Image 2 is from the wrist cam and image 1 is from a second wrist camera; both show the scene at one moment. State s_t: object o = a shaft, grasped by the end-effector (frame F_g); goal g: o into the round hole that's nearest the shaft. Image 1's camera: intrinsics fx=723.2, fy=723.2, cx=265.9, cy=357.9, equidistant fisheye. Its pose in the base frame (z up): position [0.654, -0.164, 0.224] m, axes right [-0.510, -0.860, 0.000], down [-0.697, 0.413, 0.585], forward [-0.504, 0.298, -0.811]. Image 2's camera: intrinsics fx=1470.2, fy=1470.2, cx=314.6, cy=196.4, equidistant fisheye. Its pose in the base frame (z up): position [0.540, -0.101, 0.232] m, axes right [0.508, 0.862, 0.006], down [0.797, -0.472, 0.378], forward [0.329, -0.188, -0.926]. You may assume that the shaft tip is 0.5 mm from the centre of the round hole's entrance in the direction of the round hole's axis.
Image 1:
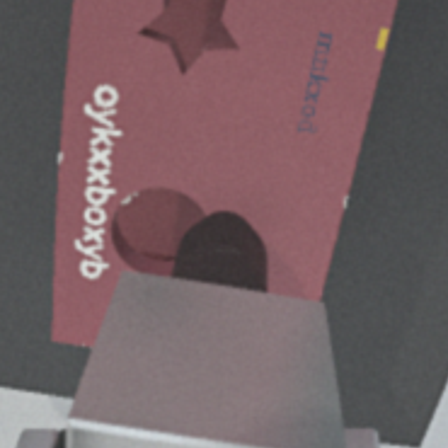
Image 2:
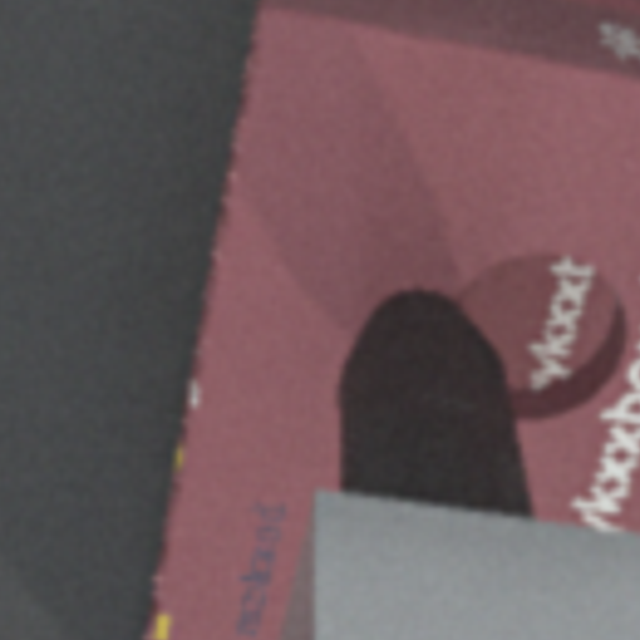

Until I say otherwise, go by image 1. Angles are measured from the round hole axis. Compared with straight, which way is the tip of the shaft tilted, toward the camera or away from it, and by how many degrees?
Away from the camera, 3°
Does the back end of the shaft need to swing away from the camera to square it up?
Yes
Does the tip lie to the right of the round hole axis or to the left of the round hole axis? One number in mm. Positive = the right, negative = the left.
12.1
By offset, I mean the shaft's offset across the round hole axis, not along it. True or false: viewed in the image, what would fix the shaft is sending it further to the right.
False
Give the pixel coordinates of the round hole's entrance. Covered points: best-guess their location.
[160, 234]
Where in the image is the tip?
[224, 237]
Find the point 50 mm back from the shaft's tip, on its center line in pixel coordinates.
[207, 388]
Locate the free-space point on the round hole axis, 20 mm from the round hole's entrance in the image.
[145, 286]
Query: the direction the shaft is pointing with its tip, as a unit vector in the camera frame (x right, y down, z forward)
[-0.01, -0.54, 0.84]
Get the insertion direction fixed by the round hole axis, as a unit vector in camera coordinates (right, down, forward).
[0.00, -0.59, 0.81]
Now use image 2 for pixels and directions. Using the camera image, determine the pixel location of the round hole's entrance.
[534, 339]
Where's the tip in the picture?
[416, 336]
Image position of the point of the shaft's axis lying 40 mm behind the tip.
[446, 596]
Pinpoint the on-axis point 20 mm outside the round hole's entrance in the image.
[565, 442]
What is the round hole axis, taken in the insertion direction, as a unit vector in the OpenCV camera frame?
[-0.01, -0.38, 0.93]
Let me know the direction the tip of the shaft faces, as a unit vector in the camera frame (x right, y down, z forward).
[0.00, -0.43, 0.90]
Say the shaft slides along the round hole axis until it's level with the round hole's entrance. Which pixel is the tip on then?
[416, 334]
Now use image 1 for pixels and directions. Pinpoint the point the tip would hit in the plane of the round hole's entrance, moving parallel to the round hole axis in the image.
[224, 236]
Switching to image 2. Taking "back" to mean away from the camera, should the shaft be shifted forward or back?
back
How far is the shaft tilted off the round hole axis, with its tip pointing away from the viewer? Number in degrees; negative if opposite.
-3
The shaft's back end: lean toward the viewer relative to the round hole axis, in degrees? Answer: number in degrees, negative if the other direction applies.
-3
